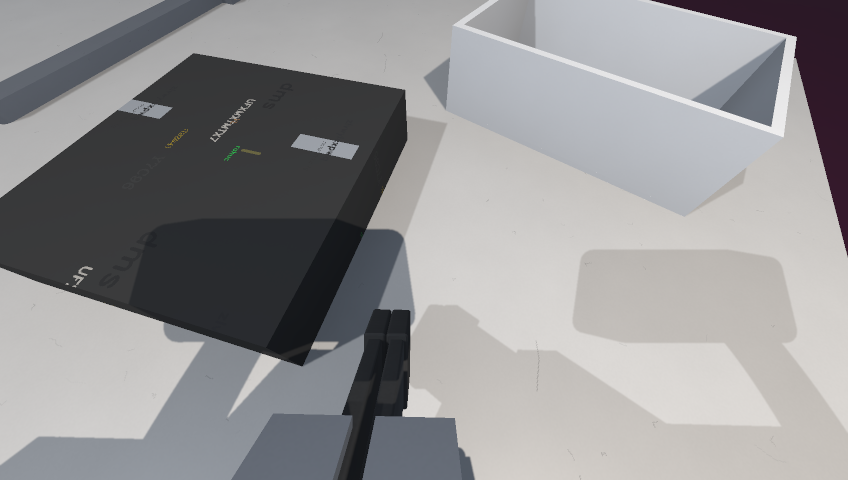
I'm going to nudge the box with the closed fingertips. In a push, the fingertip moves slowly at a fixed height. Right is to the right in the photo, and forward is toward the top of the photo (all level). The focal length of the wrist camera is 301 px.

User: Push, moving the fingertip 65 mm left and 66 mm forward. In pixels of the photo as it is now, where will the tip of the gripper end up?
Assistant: [251, 187]

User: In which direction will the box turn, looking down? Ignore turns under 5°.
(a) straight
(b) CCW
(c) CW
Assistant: a

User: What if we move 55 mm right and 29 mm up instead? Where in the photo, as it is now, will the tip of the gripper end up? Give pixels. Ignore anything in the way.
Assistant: [606, 314]

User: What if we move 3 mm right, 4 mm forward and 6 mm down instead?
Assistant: [401, 336]

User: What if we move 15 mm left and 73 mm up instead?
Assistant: [214, 195]

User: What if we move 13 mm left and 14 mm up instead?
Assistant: [343, 331]

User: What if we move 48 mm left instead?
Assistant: [243, 342]

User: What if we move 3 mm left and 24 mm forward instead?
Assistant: [388, 276]
